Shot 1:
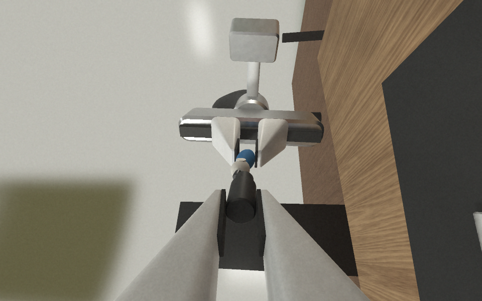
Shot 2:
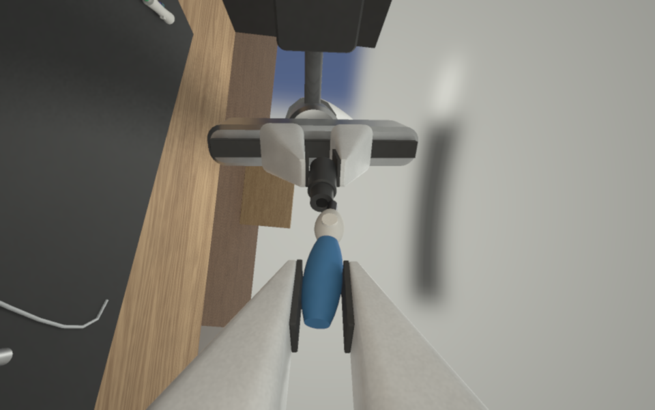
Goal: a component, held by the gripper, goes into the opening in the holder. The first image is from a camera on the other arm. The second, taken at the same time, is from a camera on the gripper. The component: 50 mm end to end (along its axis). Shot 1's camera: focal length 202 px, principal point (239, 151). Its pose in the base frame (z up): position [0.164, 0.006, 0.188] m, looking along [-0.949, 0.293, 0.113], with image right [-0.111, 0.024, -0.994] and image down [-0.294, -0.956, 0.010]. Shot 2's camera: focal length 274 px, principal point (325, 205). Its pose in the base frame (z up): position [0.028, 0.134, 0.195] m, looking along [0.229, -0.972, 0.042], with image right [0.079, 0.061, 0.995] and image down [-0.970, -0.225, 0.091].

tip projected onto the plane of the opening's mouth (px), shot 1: (236, 177)

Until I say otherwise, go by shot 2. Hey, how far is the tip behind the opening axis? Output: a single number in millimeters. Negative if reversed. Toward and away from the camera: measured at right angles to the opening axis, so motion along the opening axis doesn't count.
0

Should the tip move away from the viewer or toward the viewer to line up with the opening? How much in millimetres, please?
0 mm
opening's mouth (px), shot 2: (321, 203)
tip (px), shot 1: (236, 177)
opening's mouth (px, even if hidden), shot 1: (244, 179)
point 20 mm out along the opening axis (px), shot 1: (246, 164)

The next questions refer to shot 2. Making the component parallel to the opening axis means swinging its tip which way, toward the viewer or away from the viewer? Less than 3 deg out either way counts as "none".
away

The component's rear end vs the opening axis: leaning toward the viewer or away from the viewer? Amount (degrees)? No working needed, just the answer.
6 deg away
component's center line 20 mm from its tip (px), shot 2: (327, 241)
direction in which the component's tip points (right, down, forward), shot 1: [-0.18, 0.24, -0.95]
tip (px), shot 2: (332, 203)

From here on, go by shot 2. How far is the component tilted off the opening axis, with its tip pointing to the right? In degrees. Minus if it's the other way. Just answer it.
6

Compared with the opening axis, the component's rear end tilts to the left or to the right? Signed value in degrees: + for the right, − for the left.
-6
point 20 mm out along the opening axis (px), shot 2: (320, 238)
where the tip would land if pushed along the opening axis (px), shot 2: (332, 202)
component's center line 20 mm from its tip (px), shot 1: (242, 166)
